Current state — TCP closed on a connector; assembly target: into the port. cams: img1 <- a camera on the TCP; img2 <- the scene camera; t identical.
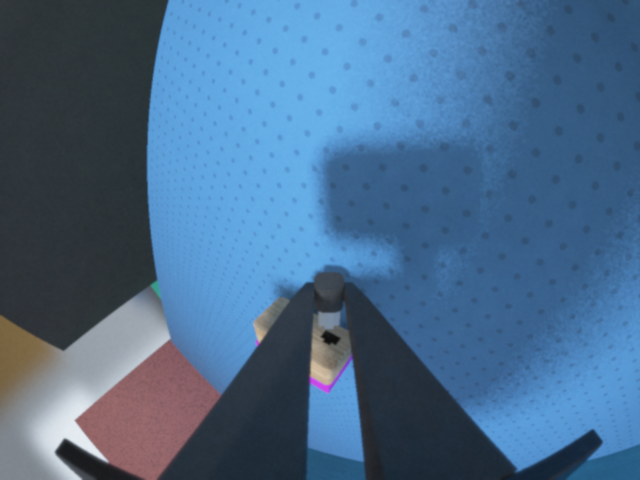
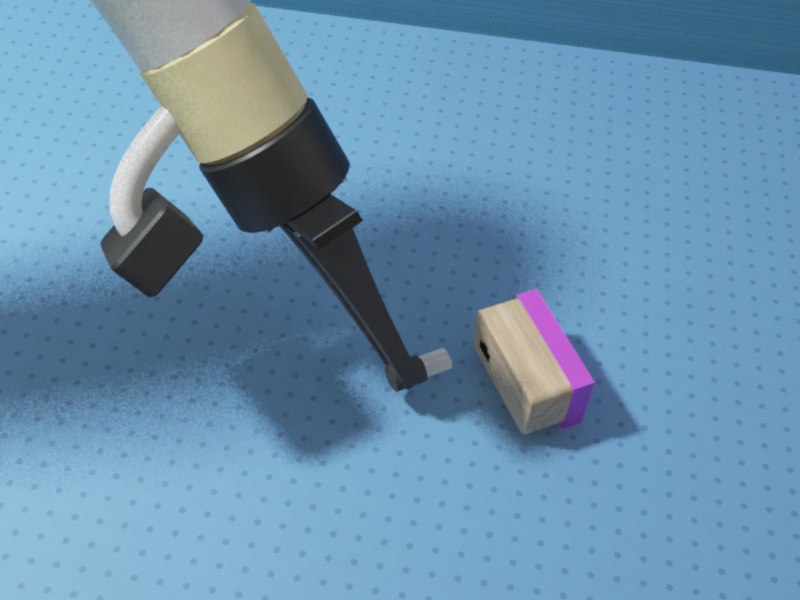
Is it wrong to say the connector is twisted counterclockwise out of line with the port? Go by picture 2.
No
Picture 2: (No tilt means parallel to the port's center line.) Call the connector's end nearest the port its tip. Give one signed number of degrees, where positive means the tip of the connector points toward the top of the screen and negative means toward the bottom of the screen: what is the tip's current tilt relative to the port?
2
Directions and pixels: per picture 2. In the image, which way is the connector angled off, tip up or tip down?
Tip up
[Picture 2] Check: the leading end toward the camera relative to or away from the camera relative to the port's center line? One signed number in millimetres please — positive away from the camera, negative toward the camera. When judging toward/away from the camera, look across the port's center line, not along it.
-3
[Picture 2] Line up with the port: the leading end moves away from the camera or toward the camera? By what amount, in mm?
3 mm away
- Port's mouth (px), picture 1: (330, 337)
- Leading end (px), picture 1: (328, 321)
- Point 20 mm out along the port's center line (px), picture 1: (332, 319)
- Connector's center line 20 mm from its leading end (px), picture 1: (329, 297)
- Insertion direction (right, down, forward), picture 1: [-0.02, 0.81, 0.58]
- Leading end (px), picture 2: (447, 358)
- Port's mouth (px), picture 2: (484, 351)
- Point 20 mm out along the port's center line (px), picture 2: (450, 361)
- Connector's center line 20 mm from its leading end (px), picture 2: (412, 370)
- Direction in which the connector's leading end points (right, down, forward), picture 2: [0.91, -0.31, 0.29]
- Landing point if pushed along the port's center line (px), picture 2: (485, 346)
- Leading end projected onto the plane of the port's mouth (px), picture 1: (327, 342)
